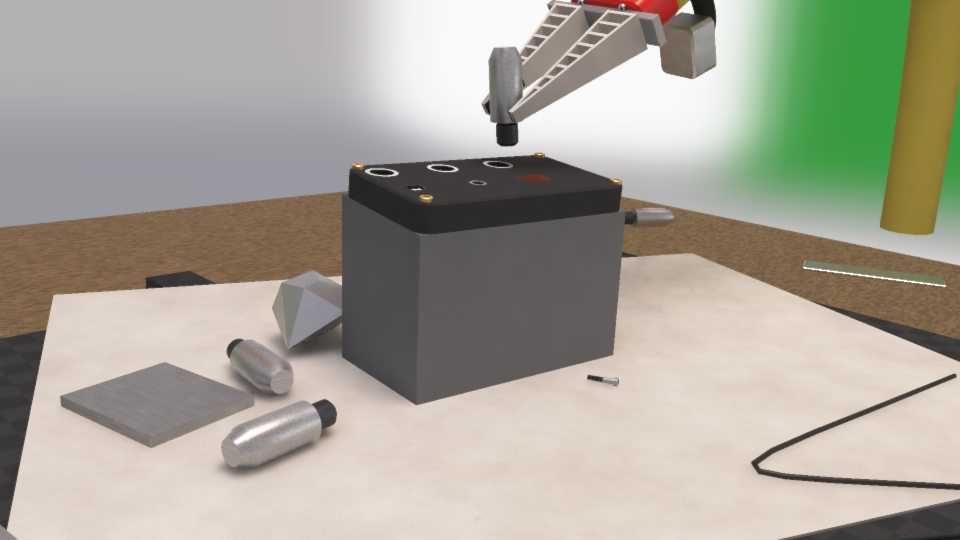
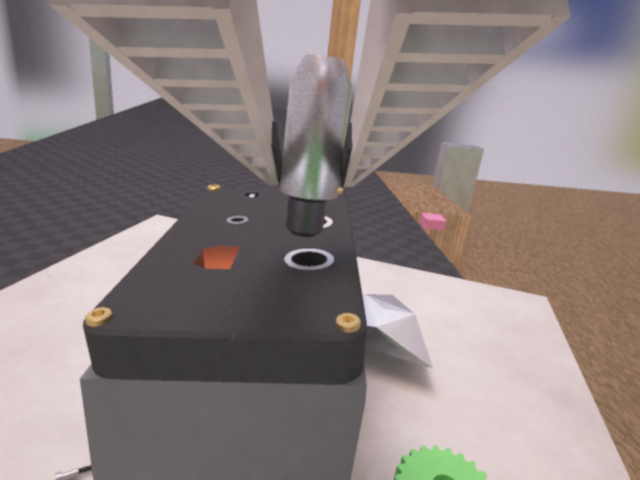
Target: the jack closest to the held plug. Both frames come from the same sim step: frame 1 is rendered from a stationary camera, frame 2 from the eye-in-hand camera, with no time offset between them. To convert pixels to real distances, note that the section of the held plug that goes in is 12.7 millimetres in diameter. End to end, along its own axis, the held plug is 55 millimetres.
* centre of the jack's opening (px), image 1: [498, 164]
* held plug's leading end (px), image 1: [507, 145]
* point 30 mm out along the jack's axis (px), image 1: [503, 112]
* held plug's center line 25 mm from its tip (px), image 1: [506, 101]
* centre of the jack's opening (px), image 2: [309, 258]
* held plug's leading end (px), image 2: [303, 233]
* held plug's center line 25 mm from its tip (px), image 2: [312, 159]
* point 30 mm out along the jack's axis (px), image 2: [310, 176]
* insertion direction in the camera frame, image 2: [-0.02, 0.92, 0.38]
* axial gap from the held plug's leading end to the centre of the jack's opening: 11 mm
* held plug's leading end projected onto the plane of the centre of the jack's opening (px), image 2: [303, 263]
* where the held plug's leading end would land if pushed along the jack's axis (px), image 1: [505, 164]
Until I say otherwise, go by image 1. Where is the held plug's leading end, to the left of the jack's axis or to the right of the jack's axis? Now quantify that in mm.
4 mm right
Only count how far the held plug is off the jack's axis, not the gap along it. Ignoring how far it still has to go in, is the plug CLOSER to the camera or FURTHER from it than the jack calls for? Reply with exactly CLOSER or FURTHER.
FURTHER
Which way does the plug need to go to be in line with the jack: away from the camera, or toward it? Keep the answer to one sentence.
It needs to go toward the camera.
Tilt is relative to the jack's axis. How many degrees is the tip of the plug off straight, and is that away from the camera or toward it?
2°, toward the camera
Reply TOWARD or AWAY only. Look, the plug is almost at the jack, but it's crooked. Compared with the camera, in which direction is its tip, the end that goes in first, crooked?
TOWARD
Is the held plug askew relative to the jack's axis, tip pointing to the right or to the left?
right
